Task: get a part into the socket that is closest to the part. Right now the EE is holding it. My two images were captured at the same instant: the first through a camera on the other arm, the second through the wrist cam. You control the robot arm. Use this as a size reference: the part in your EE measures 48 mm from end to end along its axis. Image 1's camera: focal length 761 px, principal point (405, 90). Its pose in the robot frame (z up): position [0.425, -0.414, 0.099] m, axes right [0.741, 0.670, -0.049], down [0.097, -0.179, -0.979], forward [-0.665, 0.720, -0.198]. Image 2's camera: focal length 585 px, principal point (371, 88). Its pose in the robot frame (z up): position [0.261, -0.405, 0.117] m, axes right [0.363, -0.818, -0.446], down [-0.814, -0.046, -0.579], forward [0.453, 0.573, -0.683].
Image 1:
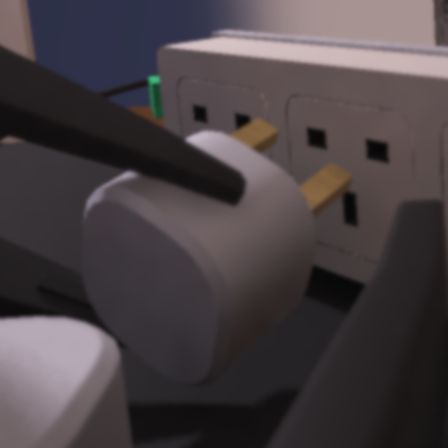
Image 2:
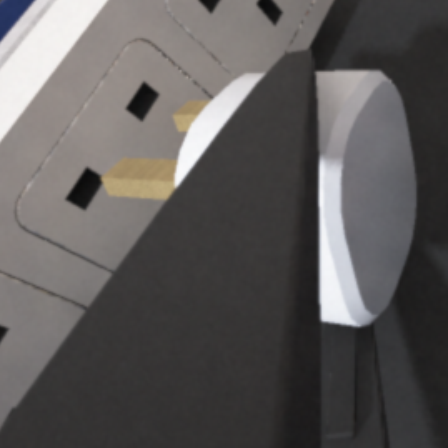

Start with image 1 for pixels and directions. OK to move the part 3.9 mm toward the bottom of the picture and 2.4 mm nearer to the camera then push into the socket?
No. Swing the part's back end 13° toward the top of the picture and 6° further from the camera, pivoting on its tip. Twist it 27° anticlockwise, as seen from its back end. Then make that move, and push it straight in.
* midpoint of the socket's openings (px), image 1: (348, 180)
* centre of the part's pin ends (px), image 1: (297, 182)
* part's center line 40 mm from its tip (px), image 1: (177, 271)
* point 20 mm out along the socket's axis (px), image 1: (286, 203)
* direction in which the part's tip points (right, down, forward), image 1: [0.50, -0.36, 0.79]
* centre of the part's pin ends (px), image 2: (166, 181)
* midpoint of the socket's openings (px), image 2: (146, 164)
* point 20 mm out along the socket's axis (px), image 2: (204, 176)
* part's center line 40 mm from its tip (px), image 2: (342, 191)
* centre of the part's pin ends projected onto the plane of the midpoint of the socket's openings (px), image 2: (129, 173)
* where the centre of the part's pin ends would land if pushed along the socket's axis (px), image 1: (337, 168)
